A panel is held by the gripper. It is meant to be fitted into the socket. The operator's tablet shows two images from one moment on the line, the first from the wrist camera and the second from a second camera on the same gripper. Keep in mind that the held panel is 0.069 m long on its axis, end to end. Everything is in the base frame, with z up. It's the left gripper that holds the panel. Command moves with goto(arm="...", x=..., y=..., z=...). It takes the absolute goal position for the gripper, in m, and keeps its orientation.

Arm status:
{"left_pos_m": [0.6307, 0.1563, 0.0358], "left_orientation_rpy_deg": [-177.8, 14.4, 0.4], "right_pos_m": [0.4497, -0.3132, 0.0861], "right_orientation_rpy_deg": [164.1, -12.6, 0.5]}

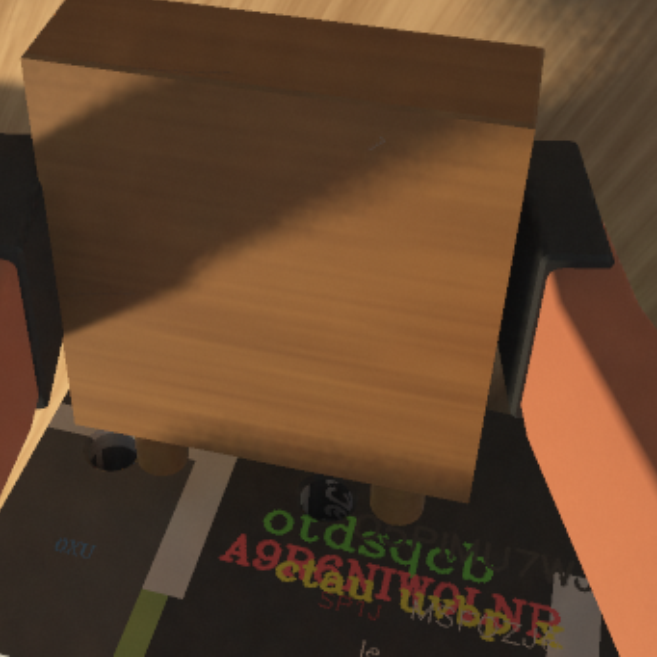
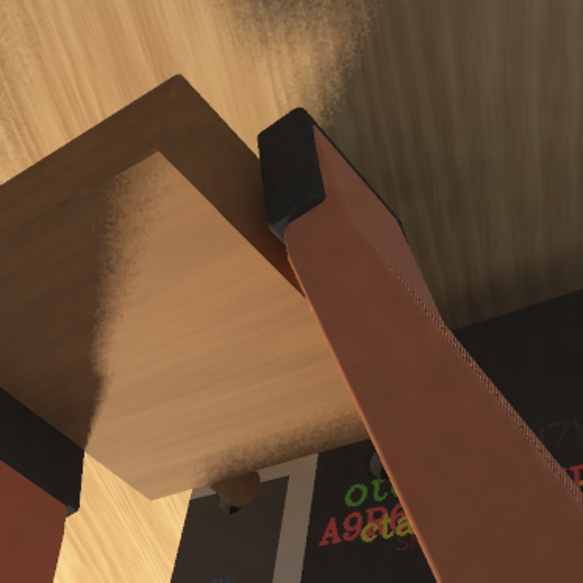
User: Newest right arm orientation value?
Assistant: [164.1, -12.6, 0.5]
